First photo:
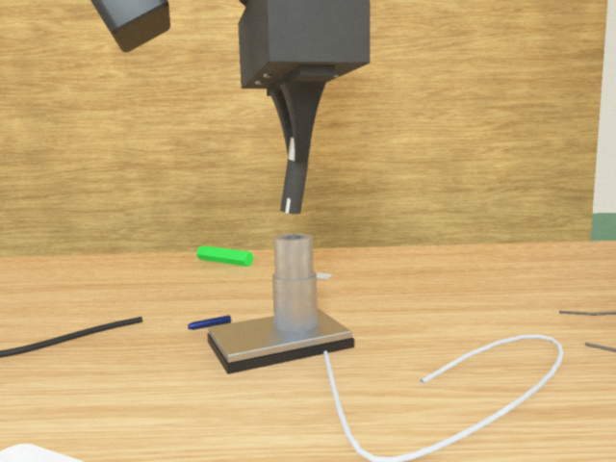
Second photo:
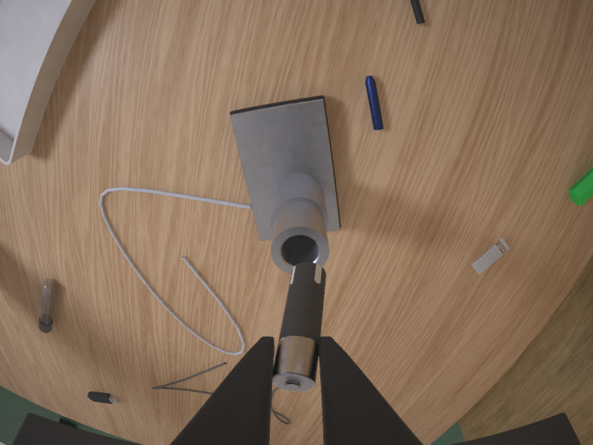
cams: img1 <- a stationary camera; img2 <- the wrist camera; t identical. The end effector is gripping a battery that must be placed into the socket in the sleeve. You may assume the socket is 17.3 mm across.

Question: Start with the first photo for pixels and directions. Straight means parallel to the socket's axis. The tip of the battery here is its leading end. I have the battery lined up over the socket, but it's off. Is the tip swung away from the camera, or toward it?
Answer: Away from the camera.
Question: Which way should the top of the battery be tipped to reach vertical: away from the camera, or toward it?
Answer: away
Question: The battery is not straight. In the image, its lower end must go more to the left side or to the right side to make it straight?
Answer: right
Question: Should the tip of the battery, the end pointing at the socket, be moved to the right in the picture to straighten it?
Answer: Yes
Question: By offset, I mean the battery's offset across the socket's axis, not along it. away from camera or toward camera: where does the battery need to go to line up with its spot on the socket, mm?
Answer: toward camera, 3.4 mm
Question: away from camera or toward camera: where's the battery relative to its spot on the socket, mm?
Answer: away from camera, 3.4 mm
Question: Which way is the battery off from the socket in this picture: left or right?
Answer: left
